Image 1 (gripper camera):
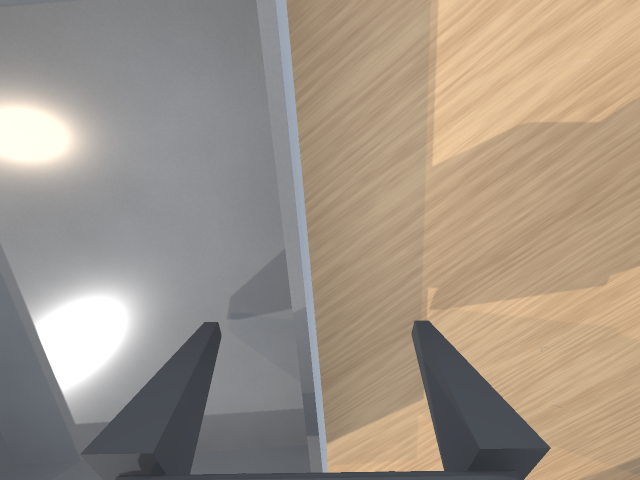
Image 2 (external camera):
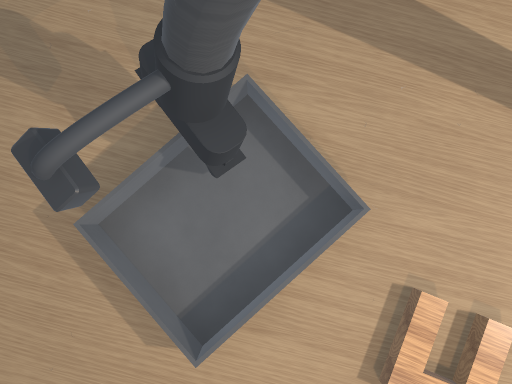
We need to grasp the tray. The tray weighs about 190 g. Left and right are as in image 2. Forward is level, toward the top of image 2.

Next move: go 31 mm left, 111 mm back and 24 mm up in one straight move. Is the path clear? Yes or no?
No
